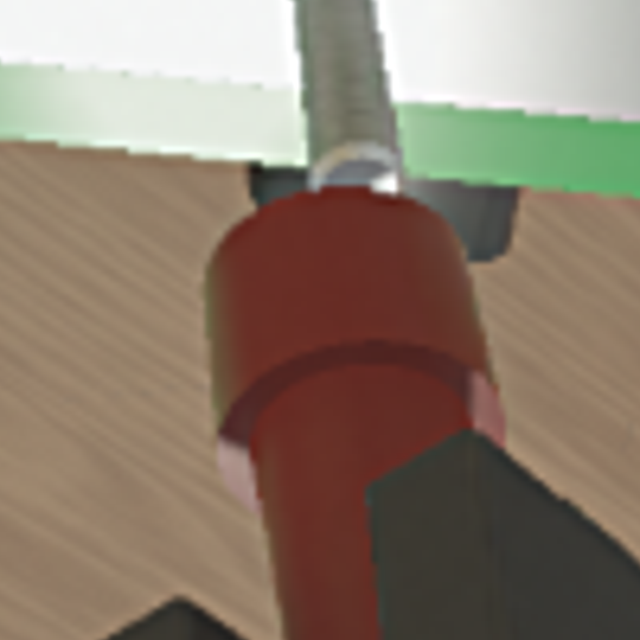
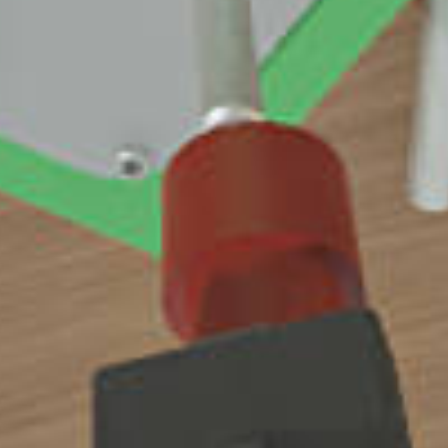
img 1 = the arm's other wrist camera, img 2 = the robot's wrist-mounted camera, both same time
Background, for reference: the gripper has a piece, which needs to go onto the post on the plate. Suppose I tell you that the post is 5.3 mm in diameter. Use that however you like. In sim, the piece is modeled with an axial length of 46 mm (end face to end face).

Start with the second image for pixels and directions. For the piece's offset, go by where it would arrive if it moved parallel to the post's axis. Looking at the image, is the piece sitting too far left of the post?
No

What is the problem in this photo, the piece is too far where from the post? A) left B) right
B

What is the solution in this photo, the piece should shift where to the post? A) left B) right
A

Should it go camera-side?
No.
